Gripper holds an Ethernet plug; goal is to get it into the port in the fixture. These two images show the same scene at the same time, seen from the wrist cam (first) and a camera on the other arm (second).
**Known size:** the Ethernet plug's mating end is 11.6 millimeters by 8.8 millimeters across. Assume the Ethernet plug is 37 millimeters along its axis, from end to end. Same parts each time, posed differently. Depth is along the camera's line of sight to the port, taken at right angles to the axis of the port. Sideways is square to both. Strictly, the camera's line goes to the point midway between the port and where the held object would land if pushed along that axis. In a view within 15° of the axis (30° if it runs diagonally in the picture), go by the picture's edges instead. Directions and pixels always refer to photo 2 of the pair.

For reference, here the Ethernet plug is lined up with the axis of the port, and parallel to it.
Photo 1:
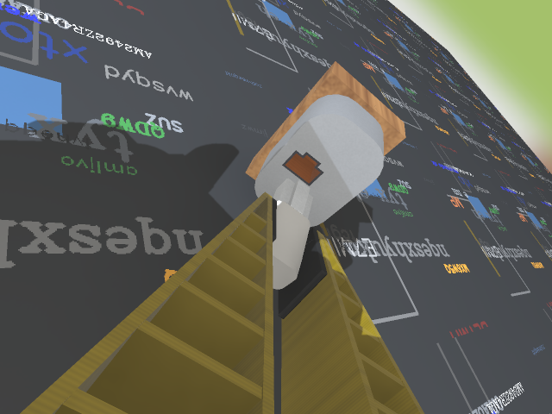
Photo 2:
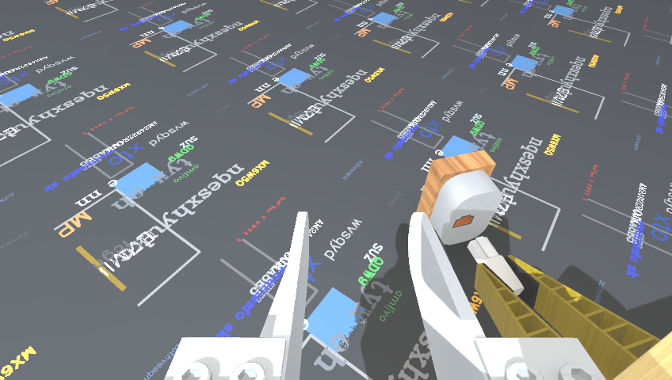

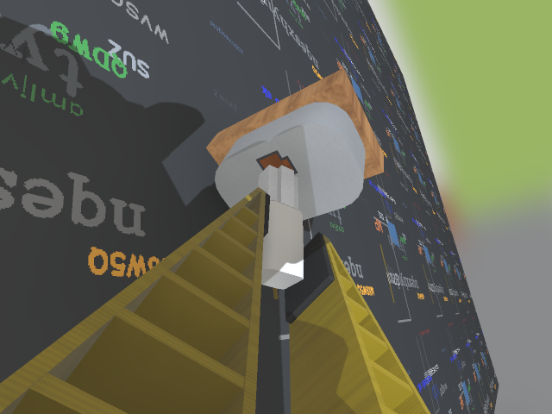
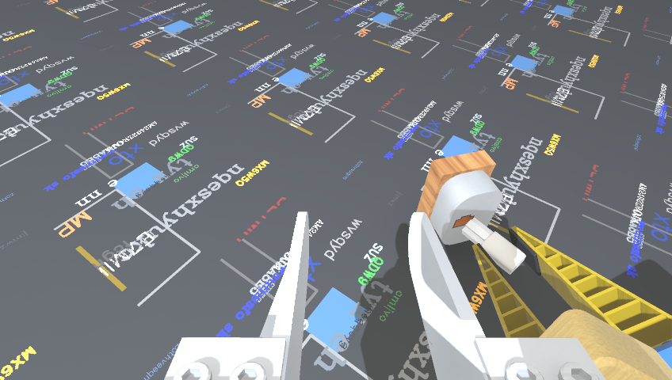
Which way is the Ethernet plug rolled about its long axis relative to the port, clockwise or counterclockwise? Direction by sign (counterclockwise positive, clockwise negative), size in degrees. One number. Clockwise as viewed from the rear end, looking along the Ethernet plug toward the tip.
22.4
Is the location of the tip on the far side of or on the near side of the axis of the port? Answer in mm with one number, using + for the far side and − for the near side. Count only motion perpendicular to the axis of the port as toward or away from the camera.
-1.6
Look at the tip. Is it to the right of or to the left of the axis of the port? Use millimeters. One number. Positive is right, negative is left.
1.1
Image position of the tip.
(467, 225)
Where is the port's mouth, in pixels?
(463, 221)
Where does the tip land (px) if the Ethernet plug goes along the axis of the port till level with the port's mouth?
(464, 220)
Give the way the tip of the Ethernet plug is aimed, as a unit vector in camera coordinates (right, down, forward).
[-0.62, -0.59, 0.51]
